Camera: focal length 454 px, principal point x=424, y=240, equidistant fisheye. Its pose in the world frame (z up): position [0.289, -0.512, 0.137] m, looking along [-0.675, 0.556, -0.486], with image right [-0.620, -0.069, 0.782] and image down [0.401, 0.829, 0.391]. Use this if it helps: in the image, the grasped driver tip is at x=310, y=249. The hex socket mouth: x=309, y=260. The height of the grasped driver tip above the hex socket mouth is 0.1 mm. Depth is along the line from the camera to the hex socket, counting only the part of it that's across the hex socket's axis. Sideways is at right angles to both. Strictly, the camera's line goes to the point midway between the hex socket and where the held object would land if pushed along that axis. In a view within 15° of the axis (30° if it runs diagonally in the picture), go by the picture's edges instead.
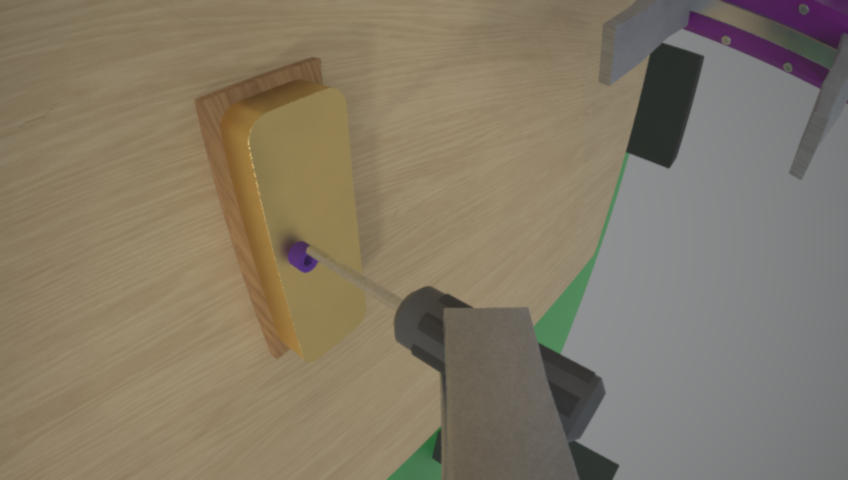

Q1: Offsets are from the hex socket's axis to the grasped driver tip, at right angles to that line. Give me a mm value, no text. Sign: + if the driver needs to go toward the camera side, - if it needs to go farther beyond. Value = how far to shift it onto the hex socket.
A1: -3

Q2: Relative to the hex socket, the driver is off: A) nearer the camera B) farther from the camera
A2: A

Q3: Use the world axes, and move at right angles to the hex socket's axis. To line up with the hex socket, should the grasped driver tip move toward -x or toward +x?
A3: +x

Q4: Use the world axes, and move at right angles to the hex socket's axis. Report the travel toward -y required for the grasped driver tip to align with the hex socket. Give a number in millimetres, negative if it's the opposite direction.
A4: -5

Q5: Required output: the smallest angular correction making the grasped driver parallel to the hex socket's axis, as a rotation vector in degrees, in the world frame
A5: [0, 0, 0]

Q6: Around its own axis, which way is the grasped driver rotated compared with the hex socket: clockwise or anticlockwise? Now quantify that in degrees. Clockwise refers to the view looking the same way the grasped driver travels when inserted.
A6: Unclear from this view: probably between 10 degrees clockwise and 20 degrees anticlockwise. I'd look again from closer, or from another side.
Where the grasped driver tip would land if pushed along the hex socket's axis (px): x=309, y=249
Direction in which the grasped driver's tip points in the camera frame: [-0.78, -0.39, 0.49]

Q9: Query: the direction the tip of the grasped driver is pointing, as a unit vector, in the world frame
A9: [0.00, 0.00, -1.00]
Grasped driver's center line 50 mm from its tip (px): x=419, y=317
